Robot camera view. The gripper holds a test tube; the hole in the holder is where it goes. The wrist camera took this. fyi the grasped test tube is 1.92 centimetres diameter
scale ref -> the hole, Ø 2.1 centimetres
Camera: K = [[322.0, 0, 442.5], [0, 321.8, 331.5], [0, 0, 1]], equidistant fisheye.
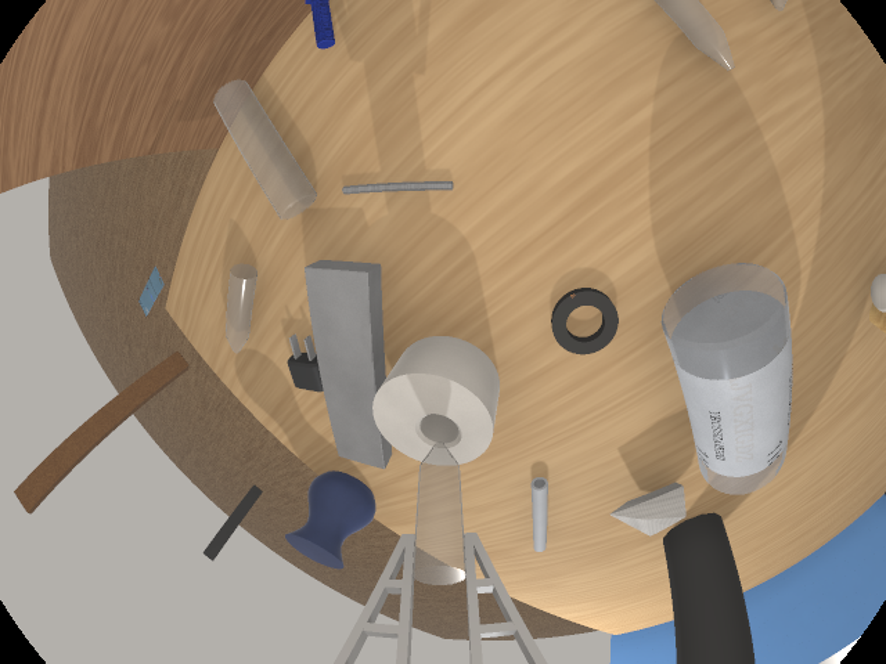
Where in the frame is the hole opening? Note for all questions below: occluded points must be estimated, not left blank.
[438, 432]

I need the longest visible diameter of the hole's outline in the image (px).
40 px

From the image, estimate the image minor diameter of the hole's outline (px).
27 px

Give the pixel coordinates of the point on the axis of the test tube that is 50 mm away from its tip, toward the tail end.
[439, 525]

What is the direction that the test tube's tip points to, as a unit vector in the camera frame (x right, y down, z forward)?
[-0.01, -0.39, 0.92]

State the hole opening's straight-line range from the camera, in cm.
16.9 cm

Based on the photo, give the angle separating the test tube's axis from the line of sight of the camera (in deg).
43°

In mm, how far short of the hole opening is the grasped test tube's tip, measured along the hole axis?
4 mm

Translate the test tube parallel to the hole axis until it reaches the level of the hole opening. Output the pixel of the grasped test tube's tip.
[441, 439]

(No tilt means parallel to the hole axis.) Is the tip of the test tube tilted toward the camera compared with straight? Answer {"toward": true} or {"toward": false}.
{"toward": false}

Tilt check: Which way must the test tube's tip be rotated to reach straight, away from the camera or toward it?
The tip must be rotated 7° toward the camera.

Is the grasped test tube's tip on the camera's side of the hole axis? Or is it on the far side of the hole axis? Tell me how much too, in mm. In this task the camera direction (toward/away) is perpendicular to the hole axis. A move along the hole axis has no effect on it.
far side, 5 mm

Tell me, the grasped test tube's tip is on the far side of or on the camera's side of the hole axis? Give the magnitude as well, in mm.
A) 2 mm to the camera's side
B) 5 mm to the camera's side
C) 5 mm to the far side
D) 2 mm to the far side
C

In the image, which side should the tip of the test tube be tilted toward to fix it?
Right

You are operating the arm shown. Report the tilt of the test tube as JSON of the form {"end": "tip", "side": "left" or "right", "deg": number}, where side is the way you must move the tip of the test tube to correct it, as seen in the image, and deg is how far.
{"end": "tip", "side": "right", "deg": 12}

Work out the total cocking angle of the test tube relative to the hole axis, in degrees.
14°
